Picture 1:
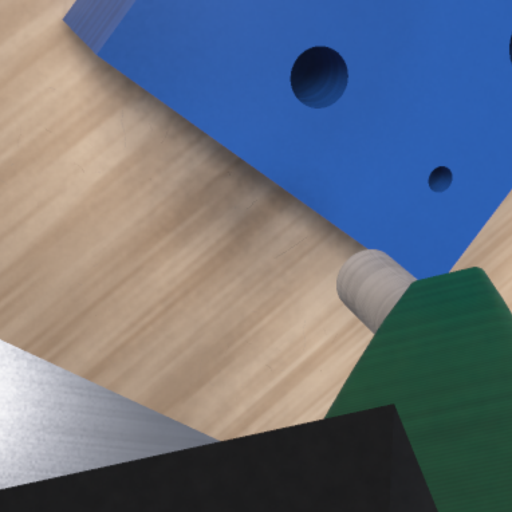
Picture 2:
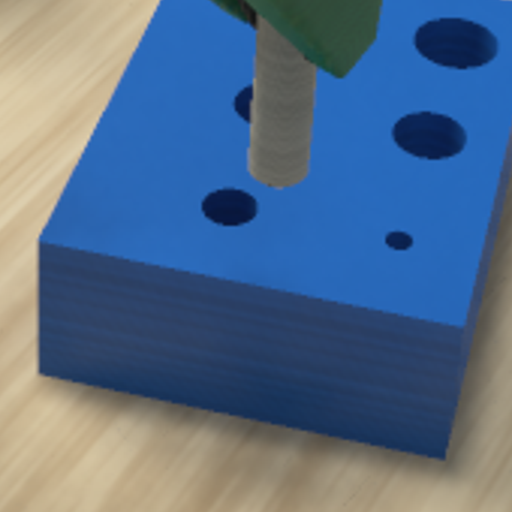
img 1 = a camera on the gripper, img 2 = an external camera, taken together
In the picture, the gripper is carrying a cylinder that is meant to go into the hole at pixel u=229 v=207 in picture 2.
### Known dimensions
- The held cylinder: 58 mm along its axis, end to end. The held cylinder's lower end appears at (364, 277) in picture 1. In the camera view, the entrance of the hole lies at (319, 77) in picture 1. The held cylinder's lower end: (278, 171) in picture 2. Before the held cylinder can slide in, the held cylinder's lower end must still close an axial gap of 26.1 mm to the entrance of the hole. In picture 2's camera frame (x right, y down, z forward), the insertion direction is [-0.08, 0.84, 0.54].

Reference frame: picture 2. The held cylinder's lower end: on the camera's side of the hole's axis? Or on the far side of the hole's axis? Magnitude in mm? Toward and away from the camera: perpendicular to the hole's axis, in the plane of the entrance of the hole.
21.5 mm to the camera's side
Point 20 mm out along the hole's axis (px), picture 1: (373, 107)
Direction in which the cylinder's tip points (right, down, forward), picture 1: [-0.48, -0.41, 0.78]
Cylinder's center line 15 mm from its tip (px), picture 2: (283, 93)
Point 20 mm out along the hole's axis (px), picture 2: (235, 112)
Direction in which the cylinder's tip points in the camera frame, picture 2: [-0.08, 0.84, 0.54]
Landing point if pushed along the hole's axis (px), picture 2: (268, 298)
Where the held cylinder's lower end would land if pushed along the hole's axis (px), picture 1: (298, 217)
